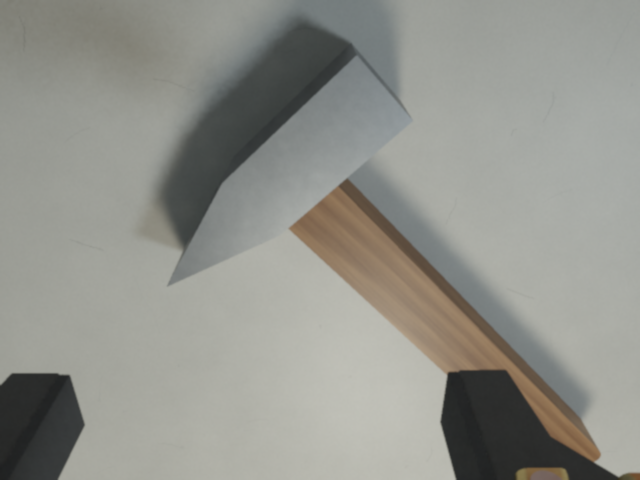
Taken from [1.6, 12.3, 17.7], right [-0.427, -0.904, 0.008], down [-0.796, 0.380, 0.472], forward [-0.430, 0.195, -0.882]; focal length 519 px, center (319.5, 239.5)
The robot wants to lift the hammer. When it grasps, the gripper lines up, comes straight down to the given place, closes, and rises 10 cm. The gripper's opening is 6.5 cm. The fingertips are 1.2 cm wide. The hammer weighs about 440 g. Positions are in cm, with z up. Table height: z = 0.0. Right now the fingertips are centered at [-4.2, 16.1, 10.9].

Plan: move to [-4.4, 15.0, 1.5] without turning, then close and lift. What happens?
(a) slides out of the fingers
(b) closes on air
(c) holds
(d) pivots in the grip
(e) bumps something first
e

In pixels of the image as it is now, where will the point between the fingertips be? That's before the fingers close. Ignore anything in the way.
[320, 186]

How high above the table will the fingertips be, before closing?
1.5 cm

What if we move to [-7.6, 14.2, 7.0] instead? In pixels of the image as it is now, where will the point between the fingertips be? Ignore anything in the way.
[397, 353]
